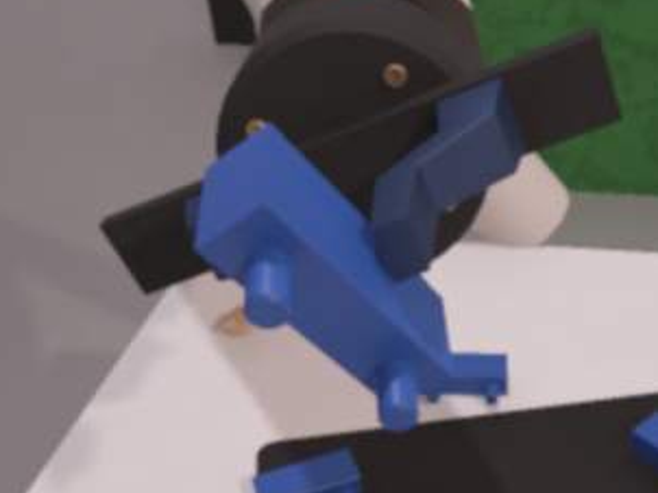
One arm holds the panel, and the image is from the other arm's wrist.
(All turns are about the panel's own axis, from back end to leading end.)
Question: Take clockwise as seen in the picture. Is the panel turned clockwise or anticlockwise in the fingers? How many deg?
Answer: anticlockwise, 14°
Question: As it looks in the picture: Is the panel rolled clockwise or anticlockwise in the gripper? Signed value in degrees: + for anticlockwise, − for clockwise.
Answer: 14
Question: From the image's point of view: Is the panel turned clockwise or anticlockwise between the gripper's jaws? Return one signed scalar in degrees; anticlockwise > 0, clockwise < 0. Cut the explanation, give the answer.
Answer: 14
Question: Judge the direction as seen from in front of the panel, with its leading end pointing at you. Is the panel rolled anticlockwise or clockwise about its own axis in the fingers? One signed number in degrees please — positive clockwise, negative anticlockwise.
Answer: -14
